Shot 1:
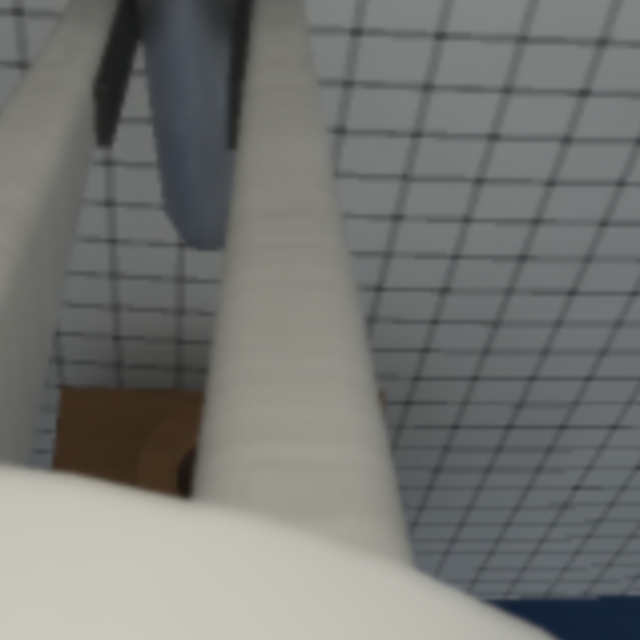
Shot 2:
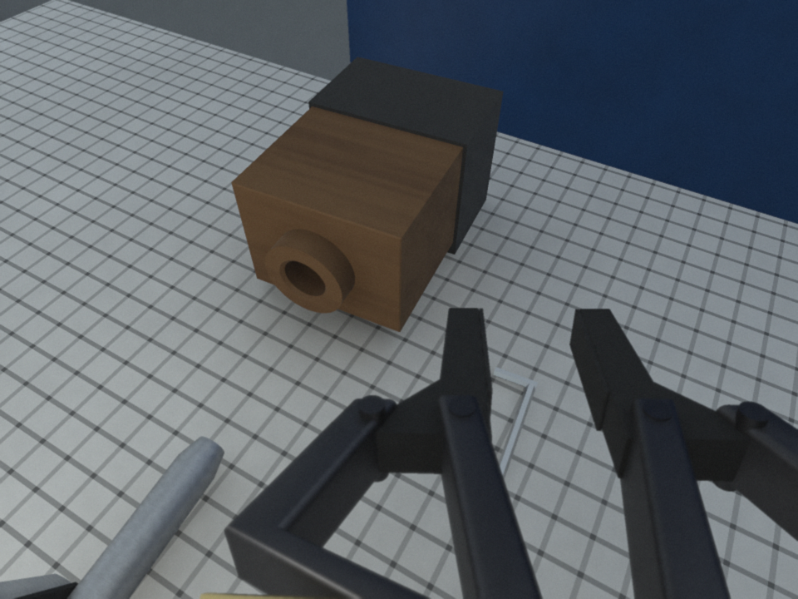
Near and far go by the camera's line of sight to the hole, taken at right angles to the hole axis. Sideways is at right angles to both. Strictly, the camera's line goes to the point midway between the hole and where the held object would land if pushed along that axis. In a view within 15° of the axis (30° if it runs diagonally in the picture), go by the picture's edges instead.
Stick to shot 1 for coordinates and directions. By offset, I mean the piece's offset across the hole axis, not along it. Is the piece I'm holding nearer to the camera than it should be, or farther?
It's farther than it should be.
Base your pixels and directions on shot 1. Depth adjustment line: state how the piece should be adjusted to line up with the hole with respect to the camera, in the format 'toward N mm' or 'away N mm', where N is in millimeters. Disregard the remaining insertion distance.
toward 16.0 mm
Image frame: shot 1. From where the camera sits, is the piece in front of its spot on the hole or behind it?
behind
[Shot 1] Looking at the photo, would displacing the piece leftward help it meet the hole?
Yes
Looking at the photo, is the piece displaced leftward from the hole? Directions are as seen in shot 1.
No
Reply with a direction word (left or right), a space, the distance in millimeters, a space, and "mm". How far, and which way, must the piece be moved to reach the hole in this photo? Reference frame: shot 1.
left 1.9 mm
